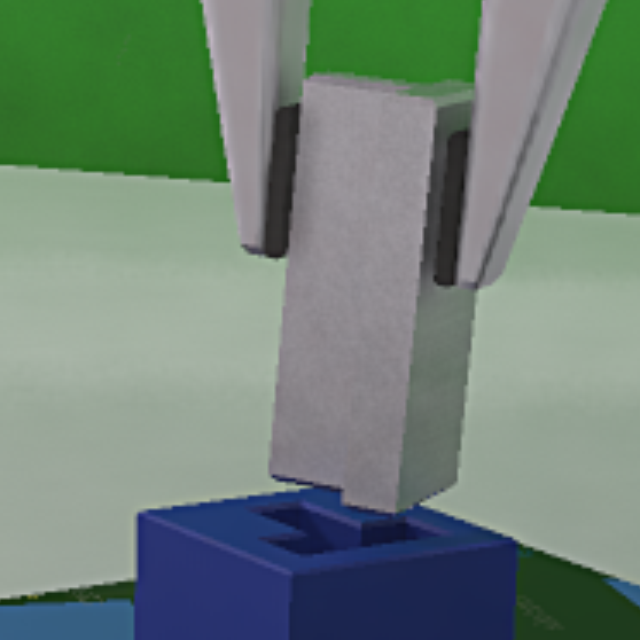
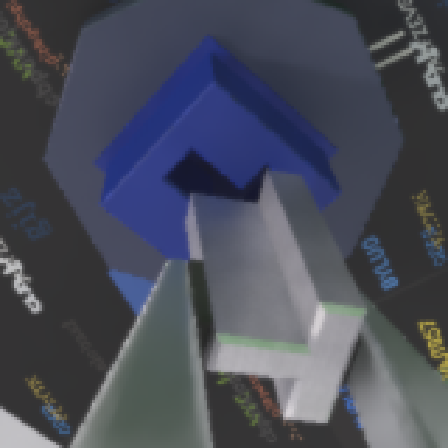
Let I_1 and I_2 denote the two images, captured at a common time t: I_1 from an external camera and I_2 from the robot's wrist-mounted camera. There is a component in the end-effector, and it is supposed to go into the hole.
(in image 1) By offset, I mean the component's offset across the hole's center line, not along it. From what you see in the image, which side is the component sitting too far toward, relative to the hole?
The right

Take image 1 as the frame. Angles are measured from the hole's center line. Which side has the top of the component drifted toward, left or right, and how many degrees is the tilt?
Right, 3°

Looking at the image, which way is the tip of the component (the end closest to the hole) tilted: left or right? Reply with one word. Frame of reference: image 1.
left

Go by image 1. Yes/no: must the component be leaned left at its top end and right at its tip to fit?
yes

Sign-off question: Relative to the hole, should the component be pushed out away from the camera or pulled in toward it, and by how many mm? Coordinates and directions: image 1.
Out away from the camera, 1.4 mm

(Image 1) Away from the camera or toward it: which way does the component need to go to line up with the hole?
away

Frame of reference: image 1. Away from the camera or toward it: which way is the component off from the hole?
toward
